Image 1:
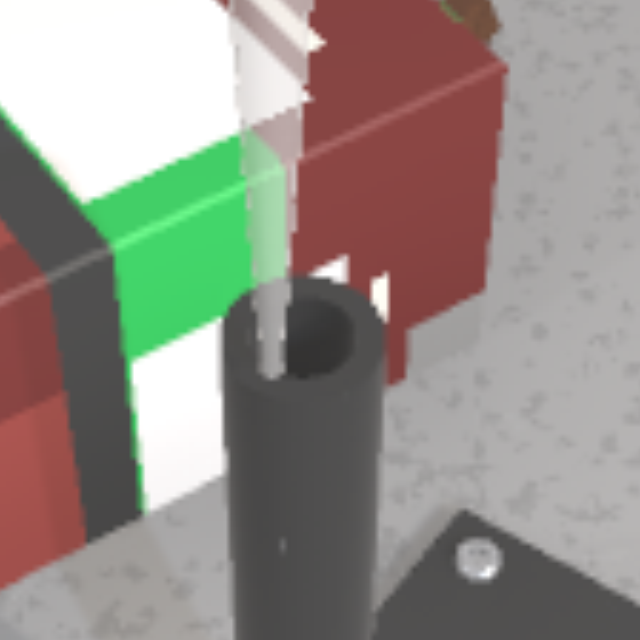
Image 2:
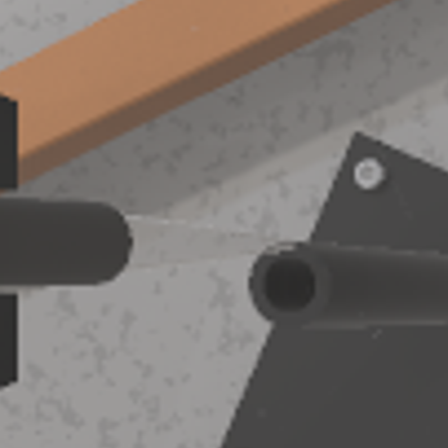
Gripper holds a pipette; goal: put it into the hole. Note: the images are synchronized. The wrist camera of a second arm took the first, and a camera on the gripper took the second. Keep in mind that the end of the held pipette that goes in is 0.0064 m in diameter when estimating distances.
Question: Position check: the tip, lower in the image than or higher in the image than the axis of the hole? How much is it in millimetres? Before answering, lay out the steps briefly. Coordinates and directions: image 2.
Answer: Tip at (290,244), hole at (289,284)
Gap along the axis ≈ 2.1 mm
Pushed straight in, it lands at (297,244)
Its miss has a component of 40.1 px up in the image
Scale that way ≈ 8.09 px/mm
Offset = 40.1 / 8.09 = 5.0 mm
Answer: higher, 5.0 mm

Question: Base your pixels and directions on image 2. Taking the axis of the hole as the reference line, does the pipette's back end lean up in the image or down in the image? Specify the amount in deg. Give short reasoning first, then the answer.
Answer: Tip at (290,244)
50 mm back along its center line: (104,243)
If it were straight, that would be at (106,229)
The difference has a component of 13.6 px down in the image
At about 10.11 px/mm, that's 13.6 / 10.11 = 1.3 mm
Its back end leans asin(1.3 / 50) = 1° that way, so its tip points up in the image
Answer: down, 1 degree

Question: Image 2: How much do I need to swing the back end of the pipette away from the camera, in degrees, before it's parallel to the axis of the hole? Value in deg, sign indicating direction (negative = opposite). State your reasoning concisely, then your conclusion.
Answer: If it were straight, the pipette would be seen about 21° from end-on
It's seen about 21° from end-on
Its back end leans 21 - 21 = 0°
Answer: 0

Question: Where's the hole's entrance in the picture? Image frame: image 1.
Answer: (302,336)

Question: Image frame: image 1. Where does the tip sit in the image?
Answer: (271,370)

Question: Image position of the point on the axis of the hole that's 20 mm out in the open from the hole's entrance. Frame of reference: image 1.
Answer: (302,105)

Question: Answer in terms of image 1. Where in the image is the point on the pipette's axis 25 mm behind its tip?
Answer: (270,56)

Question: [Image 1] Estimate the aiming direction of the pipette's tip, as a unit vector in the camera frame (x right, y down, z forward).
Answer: [0.01, 0.61, 0.80]

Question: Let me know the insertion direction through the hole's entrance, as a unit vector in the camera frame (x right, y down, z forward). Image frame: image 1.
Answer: [0.02, 0.59, 0.81]

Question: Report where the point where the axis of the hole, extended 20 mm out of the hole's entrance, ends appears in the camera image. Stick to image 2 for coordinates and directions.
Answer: (225,282)

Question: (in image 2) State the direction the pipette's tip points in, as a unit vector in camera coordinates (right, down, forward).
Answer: [0.38, 0.00, 0.93]

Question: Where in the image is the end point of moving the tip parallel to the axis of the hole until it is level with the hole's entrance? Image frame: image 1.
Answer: (272,392)

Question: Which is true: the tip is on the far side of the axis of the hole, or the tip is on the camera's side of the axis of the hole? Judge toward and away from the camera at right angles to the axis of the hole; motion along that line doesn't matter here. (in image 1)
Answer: camera's side
